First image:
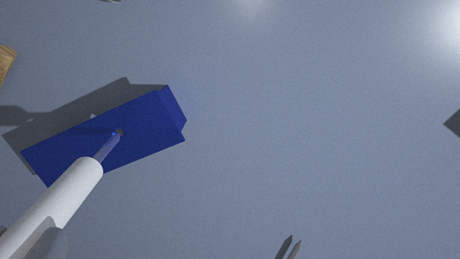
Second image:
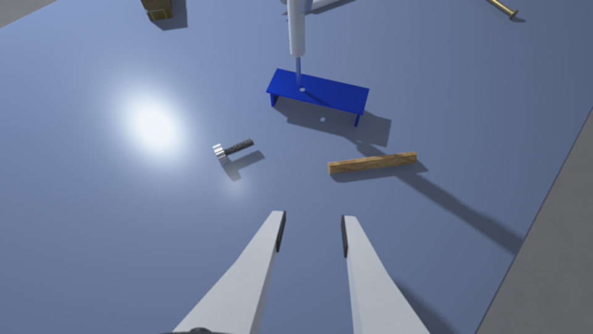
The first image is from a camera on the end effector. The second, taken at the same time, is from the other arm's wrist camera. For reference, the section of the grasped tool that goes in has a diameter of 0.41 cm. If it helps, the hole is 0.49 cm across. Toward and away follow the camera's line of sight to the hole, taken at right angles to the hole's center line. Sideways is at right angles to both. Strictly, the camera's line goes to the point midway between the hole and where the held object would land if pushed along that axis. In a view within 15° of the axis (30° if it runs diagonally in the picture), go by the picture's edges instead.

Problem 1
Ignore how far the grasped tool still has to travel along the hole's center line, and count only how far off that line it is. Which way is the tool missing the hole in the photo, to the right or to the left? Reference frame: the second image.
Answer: It's missing it to the left.

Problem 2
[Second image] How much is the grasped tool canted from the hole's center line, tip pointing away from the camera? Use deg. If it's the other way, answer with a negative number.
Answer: -1
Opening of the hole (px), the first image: [118, 133]
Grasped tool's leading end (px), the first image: [119, 133]
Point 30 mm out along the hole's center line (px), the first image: [91, 160]
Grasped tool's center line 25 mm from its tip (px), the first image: [100, 155]
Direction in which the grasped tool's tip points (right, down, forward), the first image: [0.02, -0.40, 0.92]
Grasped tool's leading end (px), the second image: [299, 85]
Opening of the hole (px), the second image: [302, 88]
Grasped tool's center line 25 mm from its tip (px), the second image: [298, 63]
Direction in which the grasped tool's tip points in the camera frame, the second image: [0.04, 0.51, 0.86]
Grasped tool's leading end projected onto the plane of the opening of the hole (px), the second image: [299, 88]
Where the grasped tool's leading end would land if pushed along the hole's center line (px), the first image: [122, 130]

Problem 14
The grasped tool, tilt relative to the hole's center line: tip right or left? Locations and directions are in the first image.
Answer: Left

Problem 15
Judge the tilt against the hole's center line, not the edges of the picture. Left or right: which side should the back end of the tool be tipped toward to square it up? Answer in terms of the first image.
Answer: Left
